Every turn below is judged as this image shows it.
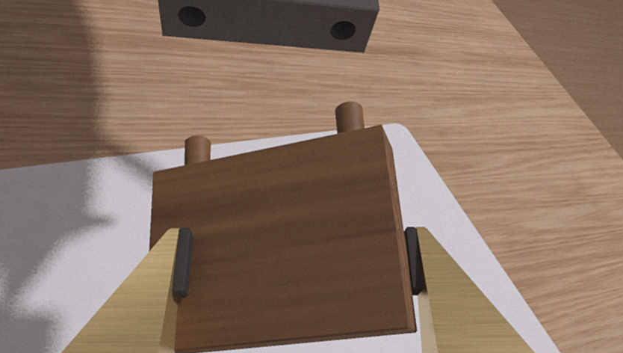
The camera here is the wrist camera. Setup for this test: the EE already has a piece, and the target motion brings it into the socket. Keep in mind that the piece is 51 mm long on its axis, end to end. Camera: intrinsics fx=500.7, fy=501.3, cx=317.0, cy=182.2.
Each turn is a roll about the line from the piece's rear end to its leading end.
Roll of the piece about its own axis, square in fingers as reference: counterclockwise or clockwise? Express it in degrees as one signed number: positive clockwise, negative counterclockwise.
-20

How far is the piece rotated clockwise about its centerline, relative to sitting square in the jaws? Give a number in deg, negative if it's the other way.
-20
